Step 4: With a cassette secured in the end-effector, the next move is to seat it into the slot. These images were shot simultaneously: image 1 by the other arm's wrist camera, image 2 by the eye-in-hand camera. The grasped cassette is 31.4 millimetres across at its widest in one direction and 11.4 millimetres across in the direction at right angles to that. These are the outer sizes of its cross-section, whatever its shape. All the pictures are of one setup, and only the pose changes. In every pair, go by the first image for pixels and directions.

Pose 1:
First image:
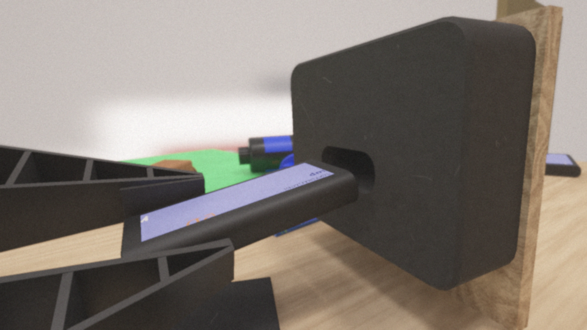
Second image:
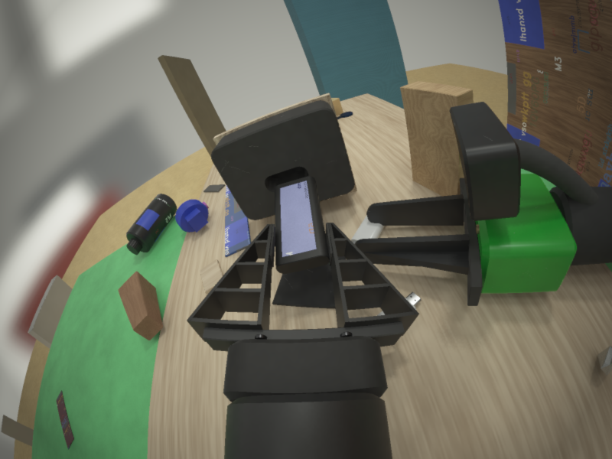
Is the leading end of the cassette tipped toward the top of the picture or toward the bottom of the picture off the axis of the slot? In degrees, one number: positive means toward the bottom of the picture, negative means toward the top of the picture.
-9
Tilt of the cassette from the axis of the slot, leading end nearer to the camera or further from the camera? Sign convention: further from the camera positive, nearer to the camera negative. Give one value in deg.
-2
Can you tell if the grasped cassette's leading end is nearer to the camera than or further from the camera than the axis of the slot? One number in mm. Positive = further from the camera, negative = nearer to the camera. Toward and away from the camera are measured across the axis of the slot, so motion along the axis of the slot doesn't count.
-6
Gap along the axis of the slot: 11 mm

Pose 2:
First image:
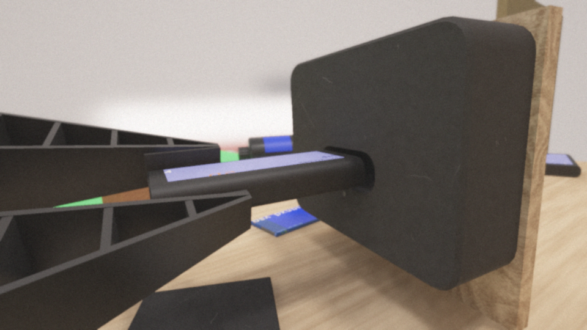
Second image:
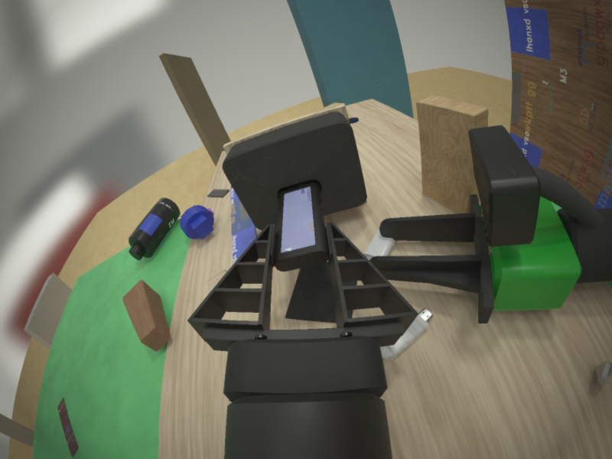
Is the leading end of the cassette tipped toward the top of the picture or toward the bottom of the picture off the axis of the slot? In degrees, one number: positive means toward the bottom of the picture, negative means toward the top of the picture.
0
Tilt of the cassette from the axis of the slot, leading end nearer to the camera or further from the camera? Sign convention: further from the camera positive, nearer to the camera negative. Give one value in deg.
0
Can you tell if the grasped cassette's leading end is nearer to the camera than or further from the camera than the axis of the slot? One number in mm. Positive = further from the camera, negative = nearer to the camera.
-1
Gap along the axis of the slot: 2 mm

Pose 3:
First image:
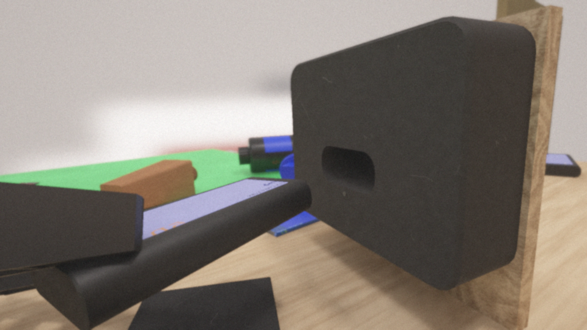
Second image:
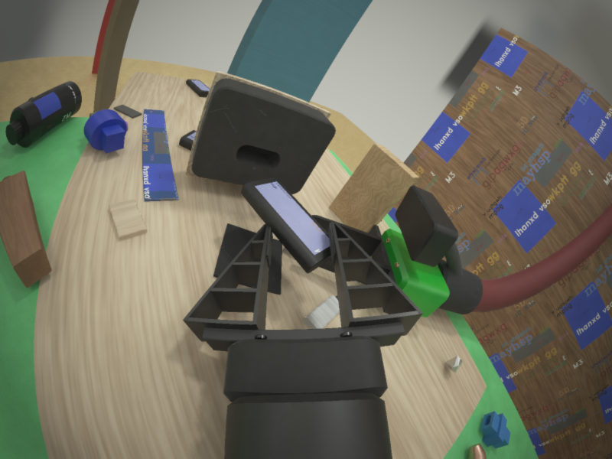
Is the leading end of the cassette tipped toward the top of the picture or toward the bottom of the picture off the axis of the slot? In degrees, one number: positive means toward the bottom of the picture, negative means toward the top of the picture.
-8
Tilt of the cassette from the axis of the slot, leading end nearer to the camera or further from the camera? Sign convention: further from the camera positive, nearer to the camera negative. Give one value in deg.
27
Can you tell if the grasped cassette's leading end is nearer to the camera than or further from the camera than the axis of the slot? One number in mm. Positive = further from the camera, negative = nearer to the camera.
3
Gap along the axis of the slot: 29 mm

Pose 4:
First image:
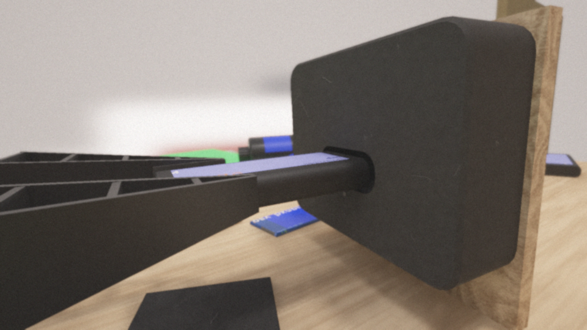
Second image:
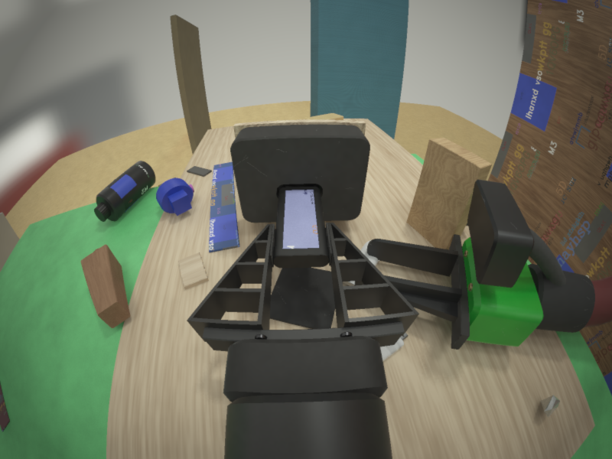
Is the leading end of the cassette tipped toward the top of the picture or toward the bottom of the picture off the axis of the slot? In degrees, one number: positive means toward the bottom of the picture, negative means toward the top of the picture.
0
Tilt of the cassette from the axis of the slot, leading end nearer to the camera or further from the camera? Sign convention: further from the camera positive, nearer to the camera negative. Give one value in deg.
0
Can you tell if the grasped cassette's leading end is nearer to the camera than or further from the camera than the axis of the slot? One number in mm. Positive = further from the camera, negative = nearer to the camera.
0
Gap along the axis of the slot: 0 mm

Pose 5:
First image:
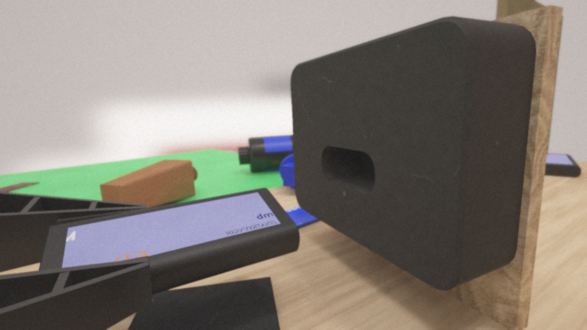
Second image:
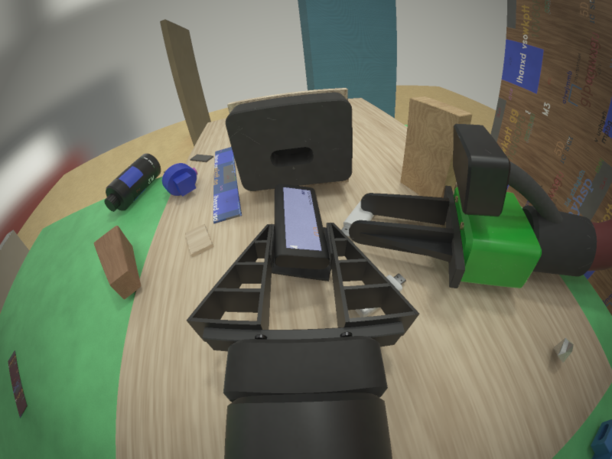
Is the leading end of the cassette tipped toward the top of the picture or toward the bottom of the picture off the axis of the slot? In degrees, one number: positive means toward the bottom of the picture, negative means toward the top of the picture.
-1
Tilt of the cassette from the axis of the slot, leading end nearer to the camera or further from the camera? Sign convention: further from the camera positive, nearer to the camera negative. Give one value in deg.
2
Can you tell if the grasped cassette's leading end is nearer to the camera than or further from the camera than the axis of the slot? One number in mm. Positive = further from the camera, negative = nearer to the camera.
4
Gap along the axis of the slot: 30 mm

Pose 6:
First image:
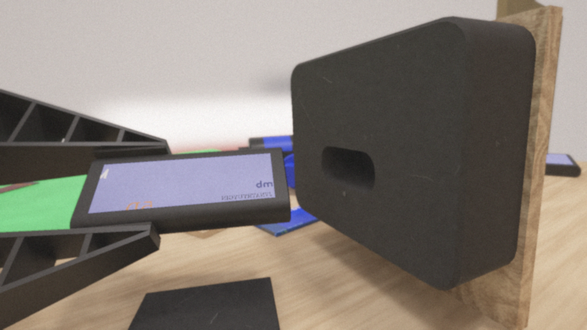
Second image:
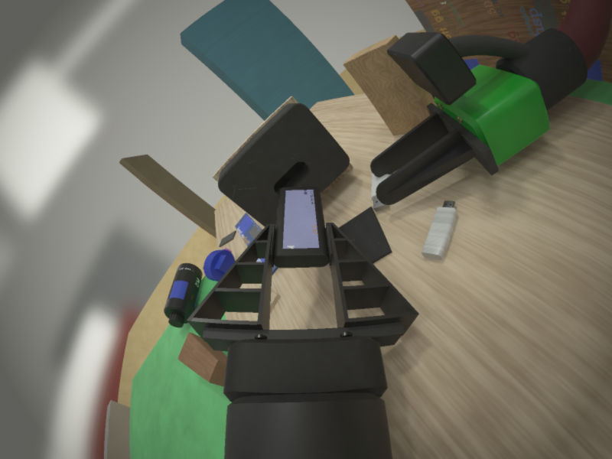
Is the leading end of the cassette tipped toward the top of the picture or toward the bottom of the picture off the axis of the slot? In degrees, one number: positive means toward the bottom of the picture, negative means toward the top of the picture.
4
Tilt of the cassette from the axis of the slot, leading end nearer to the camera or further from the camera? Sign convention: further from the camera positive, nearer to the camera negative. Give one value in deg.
-18
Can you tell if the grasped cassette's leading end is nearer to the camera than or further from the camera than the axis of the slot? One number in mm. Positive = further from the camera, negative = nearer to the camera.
3
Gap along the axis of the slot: 25 mm
